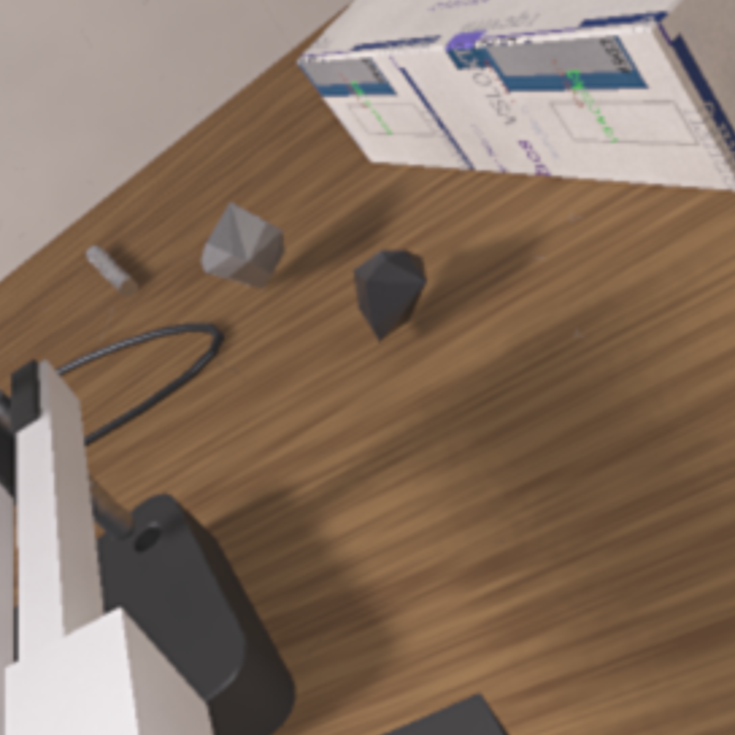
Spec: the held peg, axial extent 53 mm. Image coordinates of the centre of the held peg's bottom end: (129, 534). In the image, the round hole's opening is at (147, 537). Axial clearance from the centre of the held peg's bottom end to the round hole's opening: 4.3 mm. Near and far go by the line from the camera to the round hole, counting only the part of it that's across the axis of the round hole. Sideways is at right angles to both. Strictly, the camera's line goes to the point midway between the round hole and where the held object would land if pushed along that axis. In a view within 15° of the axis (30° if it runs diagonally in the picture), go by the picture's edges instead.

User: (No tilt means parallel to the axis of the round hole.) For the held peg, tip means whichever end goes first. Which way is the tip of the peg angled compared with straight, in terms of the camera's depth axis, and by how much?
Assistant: Toward the camera, 3°
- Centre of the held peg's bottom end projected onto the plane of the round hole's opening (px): (142, 546)
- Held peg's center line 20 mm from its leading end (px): (66, 474)
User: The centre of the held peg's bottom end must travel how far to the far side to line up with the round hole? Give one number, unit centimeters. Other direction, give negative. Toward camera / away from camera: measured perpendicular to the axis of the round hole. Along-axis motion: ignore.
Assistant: 0.1
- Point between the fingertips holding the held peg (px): (15, 408)
